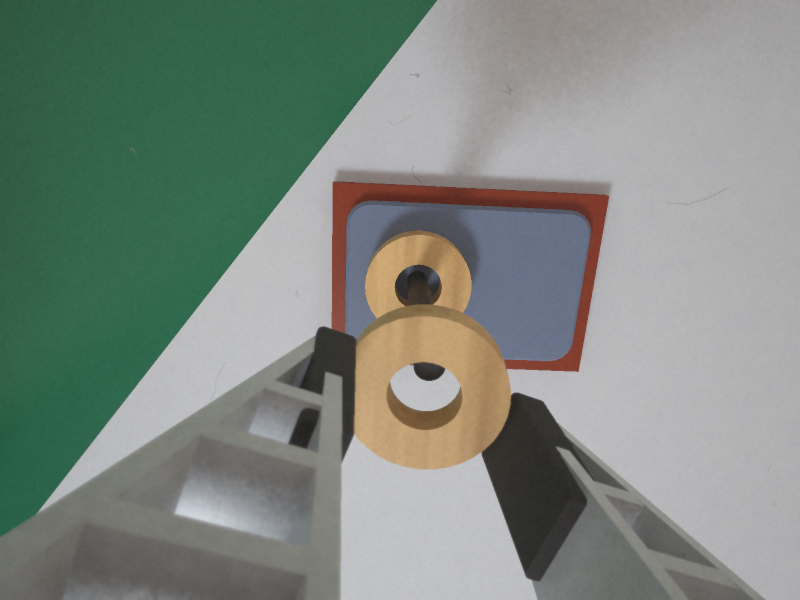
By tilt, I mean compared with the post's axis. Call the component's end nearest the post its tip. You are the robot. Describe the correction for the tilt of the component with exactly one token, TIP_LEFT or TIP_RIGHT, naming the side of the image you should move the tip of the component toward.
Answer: TIP_LEFT
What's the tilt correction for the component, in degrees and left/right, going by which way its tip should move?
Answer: 5° left
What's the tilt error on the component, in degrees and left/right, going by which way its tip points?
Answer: 5° right
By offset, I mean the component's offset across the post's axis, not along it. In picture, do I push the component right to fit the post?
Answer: Yes
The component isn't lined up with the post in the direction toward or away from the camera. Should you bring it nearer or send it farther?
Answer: Nearer
